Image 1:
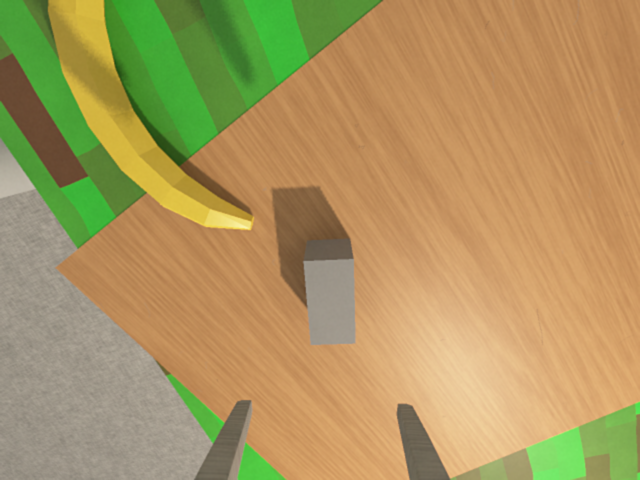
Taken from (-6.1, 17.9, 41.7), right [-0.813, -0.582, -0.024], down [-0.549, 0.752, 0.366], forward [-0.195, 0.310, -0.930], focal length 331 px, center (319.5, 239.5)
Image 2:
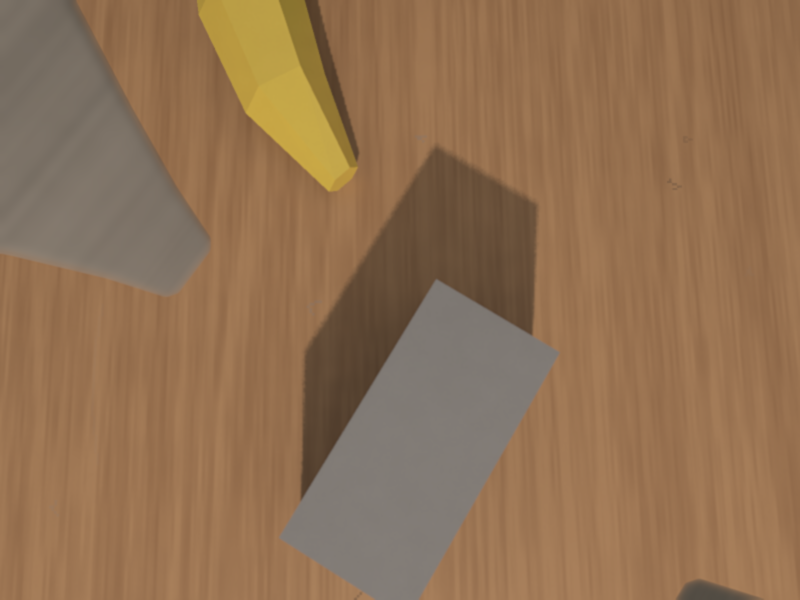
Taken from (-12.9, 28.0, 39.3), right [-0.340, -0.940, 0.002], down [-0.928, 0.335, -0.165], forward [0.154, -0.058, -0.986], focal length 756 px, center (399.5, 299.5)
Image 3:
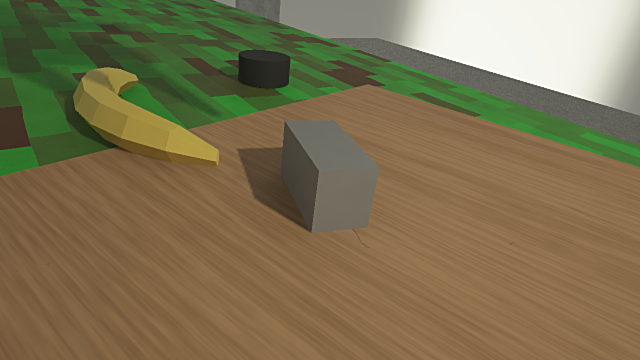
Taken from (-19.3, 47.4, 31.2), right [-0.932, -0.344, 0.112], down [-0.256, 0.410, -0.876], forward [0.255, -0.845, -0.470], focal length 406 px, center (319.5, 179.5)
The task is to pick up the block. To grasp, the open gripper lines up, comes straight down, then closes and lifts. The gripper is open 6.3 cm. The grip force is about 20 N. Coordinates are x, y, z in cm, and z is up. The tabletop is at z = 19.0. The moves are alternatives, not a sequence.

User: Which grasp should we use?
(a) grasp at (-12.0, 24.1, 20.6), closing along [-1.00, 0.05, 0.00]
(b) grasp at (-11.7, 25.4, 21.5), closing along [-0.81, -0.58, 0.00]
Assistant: (b)
